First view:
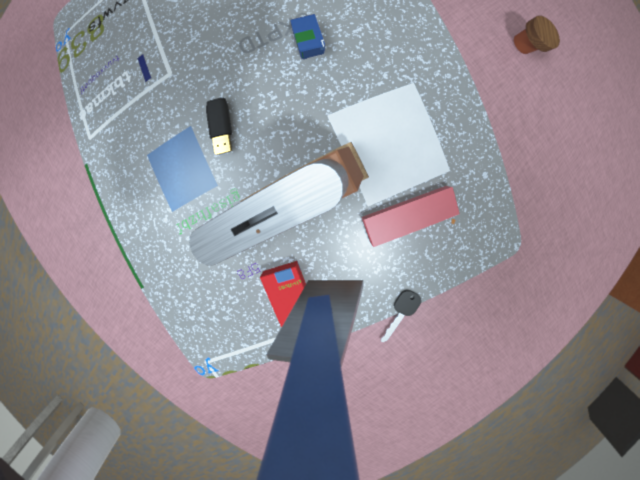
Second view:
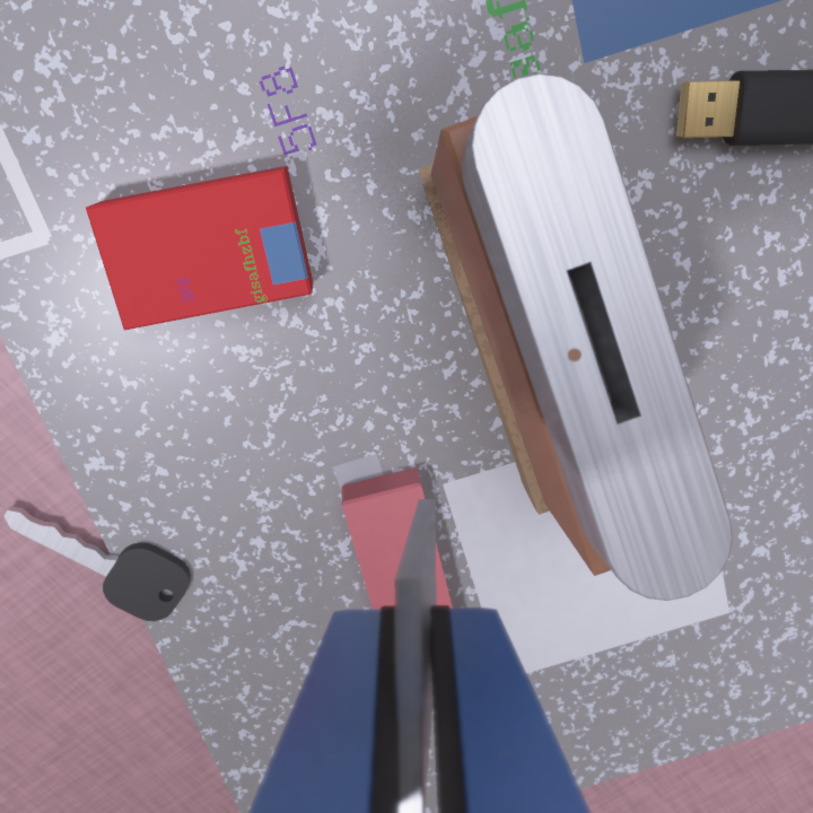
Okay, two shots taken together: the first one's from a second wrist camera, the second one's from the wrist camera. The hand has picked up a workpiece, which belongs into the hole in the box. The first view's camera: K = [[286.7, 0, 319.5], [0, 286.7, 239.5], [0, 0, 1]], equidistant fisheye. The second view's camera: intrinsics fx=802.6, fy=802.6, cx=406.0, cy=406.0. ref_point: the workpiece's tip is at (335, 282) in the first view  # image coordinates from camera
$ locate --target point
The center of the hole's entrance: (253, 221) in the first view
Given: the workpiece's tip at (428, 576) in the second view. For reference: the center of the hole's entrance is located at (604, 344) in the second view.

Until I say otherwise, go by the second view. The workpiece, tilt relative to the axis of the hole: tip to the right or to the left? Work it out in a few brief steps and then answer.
Tip at (428, 576)
30 mm back along its center line: (417, 649)
If it were straight, that would be at (436, 669)
The difference has a component of 19.4 px to the left
At about 9.01 px/mm, that's 19.4 / 9.01 = 2.2 mm
Its rear end leans asin(2.2 / 30) = 4° that way, so its tip points to the right
So: Right

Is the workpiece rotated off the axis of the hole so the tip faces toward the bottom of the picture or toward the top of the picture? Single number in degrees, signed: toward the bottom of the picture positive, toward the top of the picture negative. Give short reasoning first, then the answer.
Tip at (428, 576)
30 mm back along its center line: (417, 649)
If it were straight, that would be at (436, 669)
The difference has a component of 19.7 px toward the top of the picture
At about 8.55 px/mm, that's 19.7 / 8.55 = 2.3 mm
Its rear end leans asin(2.3 / 30) = 4° that way, so its tip points toward the bottom of the picture
So: 4

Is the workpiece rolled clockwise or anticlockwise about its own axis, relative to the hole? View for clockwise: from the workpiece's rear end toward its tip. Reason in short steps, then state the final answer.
Across its tip, its midline runs from (419, 576) to (436, 576)
Matched to the hole, that would run from (420, 579) to (435, 573)
So it's rolled about 19° clockwise
So: Clockwise

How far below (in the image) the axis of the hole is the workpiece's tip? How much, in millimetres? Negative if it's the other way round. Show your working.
Tip at (428, 576), hole at (604, 344)
Gap along the axis ≈ 6.5 mm
Pushed straight in, it lands at (426, 562)
Its miss has a component of 217.8 px toward the bottom of the picture
Scale that way ≈ 6.41 px/mm
Offset = 217.8 / 6.41 = 34.0 mm
So: 34.0
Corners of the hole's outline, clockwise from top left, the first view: (230, 229), (273, 205), (278, 213), (234, 236)
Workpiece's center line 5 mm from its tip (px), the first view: (332, 289)
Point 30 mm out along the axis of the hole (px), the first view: (217, 247)
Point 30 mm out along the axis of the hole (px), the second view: (669, 359)
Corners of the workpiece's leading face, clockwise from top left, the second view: (418, 498), (435, 498), (437, 653), (420, 653)
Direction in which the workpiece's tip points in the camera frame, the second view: [0.07, -0.06, 1.00]
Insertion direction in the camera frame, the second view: [0.00, -0.14, 0.99]
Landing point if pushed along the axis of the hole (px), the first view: (337, 275)

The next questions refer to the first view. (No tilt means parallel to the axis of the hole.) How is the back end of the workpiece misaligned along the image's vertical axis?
Tilted down

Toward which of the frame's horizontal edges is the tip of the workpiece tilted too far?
Toward the top edge
